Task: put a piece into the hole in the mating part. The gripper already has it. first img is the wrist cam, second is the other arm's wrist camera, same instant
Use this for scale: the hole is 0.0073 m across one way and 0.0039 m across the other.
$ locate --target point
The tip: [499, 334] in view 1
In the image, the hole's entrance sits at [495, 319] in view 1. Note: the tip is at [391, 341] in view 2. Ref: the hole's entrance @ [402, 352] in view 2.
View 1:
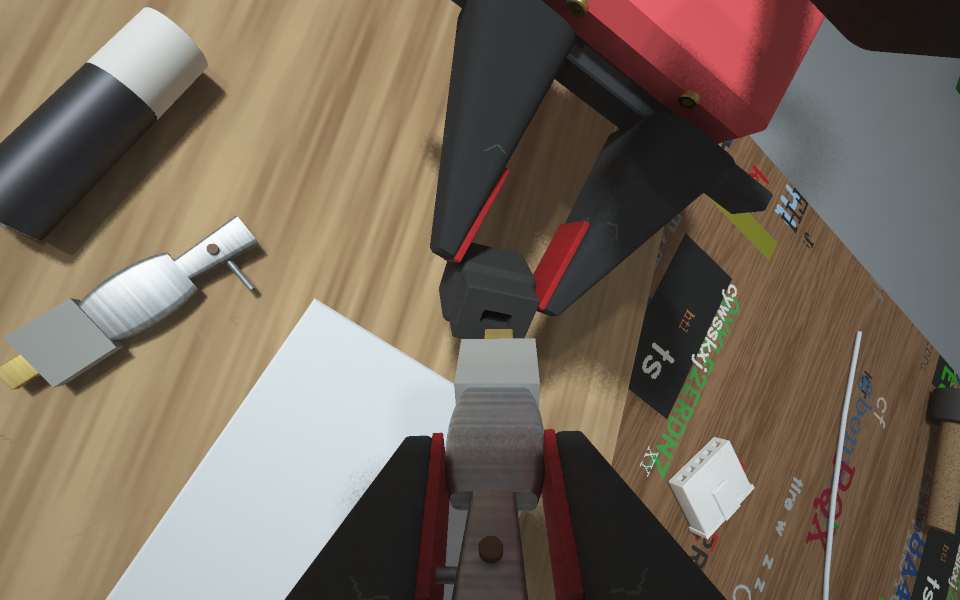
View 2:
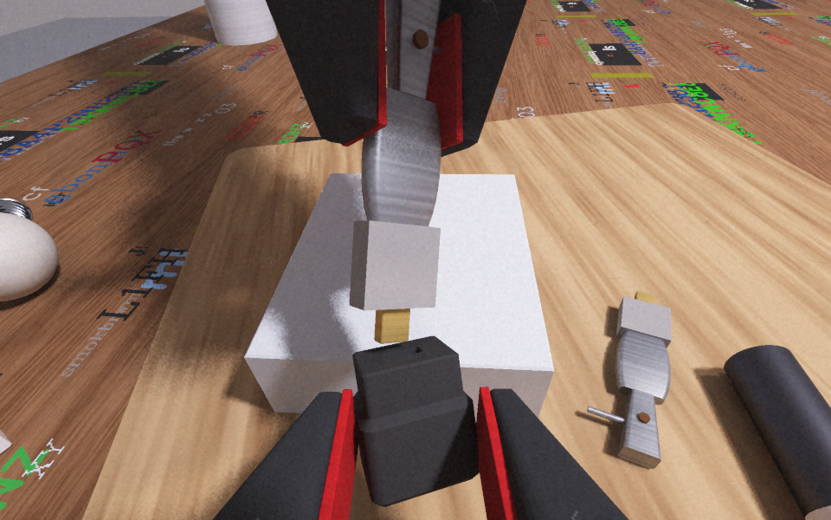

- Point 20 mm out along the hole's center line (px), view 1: [513, 373]
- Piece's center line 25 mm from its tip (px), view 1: [496, 403]
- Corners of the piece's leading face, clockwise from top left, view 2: [373, 340], [400, 338], [409, 341], [381, 344]
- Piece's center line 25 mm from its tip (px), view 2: [399, 212]
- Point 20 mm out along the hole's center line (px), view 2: [387, 248]
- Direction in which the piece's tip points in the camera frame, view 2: [-0.07, 1.00, 0.04]
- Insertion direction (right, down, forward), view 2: [0.13, 0.99, 0.10]
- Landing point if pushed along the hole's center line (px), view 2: [392, 350]
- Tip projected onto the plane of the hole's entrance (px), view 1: [497, 329]
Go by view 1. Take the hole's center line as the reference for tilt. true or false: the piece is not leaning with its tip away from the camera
false
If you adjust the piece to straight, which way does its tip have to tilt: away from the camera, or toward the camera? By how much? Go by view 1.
Toward the camera, 7 degrees
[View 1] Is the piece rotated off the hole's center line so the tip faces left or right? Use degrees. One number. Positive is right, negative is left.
+10
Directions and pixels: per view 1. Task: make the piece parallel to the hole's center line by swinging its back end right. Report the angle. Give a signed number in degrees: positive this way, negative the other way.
+10
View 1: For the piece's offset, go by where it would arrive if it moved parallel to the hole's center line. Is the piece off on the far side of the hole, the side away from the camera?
Yes
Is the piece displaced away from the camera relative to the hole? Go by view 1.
Yes
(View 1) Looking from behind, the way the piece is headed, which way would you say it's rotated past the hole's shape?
Counterclockwise.
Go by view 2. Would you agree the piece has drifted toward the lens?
No
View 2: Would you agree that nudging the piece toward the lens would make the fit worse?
No
